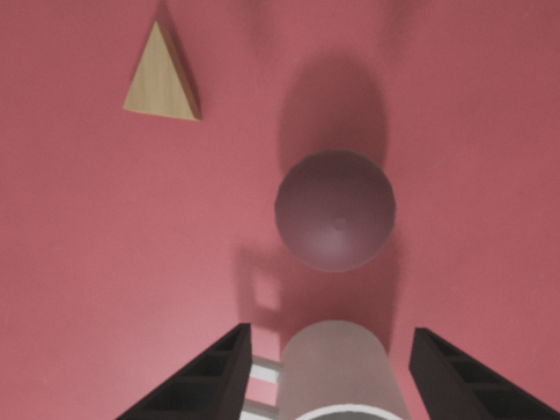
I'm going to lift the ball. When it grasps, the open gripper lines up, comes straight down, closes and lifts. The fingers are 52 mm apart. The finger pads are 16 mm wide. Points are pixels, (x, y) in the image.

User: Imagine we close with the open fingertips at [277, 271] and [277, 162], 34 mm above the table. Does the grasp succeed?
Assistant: No.
